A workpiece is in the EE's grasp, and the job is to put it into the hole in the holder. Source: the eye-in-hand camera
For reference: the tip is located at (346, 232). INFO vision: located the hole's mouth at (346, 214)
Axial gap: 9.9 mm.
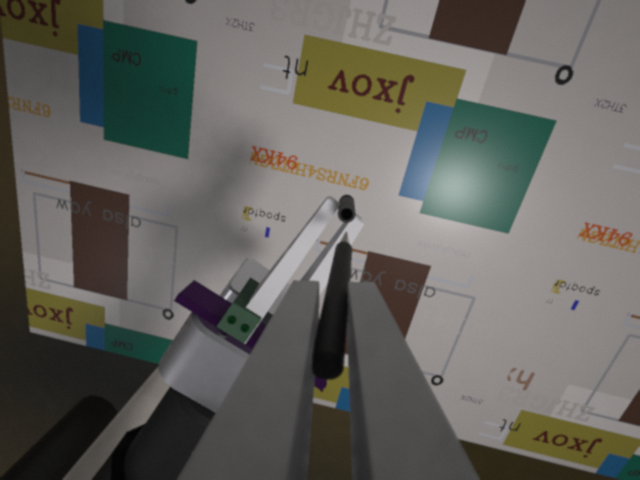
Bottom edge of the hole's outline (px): (346, 220)
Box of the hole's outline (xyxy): [340, 207, 353, 220]
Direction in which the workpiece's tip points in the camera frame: [0.12, -0.31, 0.94]
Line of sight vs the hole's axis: 14°
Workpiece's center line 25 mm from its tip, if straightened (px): (346, 251)
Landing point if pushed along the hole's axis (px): (346, 226)
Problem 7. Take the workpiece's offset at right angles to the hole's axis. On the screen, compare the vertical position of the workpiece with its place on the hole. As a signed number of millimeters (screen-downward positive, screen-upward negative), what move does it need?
-6.5 mm
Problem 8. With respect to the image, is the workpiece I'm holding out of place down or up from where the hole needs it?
down
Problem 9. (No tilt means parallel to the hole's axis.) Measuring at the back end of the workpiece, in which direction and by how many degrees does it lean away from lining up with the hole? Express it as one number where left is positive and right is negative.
+2°
